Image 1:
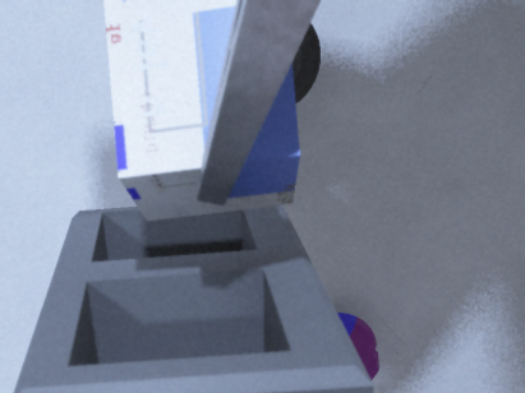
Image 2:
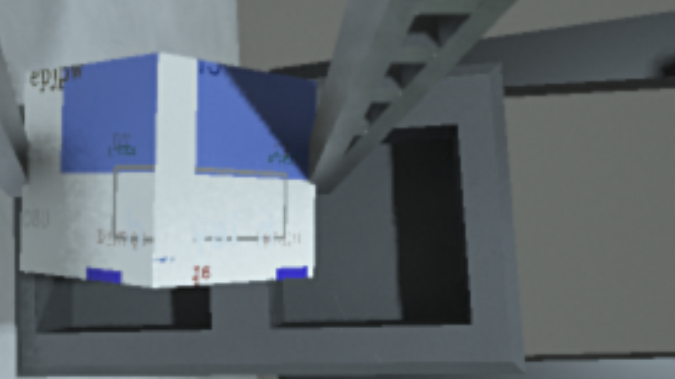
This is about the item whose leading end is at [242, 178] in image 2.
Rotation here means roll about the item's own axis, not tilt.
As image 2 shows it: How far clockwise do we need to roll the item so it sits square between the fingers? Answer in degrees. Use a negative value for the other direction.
-3

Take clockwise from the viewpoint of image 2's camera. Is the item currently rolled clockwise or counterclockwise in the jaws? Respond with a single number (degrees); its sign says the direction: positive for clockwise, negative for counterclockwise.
3
